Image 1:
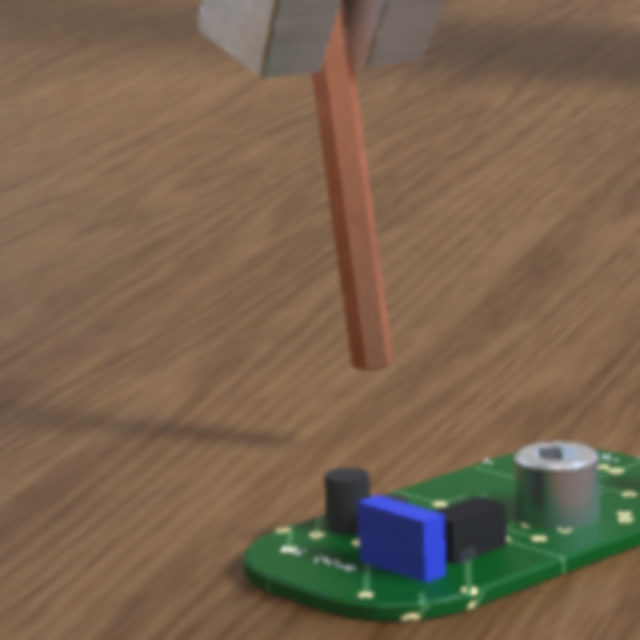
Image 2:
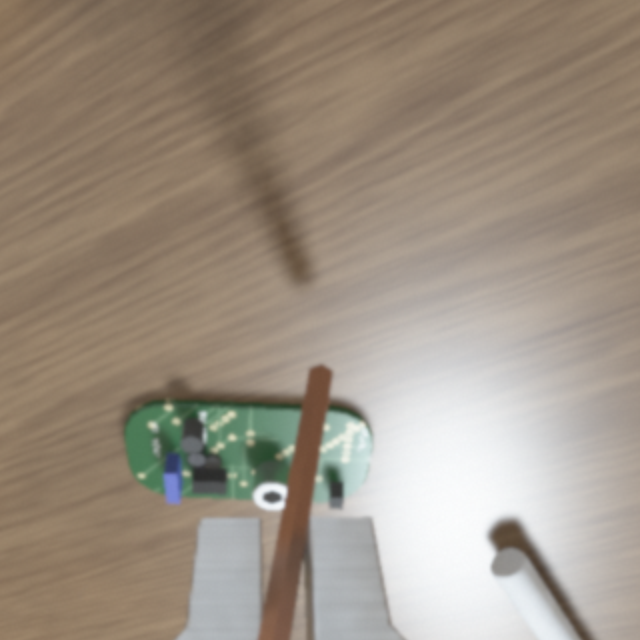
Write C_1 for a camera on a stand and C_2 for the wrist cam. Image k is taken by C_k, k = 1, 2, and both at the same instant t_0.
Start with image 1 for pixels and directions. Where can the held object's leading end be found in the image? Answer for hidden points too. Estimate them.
(373, 364)

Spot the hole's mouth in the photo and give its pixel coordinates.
(556, 453)

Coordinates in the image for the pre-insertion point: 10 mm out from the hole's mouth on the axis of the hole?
(554, 367)

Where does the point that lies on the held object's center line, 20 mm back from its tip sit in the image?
(352, 211)

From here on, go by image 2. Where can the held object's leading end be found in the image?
(321, 373)

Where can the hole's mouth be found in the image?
(272, 497)

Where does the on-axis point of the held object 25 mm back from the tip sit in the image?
(304, 465)

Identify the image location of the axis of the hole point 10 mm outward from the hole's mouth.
(271, 530)

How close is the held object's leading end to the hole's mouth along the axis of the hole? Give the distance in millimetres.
2 mm

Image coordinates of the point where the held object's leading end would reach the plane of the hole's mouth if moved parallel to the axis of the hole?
(320, 368)

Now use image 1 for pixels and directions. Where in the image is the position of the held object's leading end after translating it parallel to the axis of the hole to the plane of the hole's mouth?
(373, 378)

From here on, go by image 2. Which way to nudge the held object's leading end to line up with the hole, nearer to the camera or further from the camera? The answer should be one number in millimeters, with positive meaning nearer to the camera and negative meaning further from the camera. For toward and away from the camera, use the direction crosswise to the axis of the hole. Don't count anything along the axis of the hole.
-38

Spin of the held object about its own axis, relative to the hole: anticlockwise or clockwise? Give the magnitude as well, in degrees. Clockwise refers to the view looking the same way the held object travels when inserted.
0°

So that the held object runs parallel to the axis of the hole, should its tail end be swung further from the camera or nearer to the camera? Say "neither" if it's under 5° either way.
neither

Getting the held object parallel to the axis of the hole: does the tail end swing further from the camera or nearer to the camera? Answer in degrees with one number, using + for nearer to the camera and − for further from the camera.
-1

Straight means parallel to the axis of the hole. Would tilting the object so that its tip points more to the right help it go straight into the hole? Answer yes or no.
no
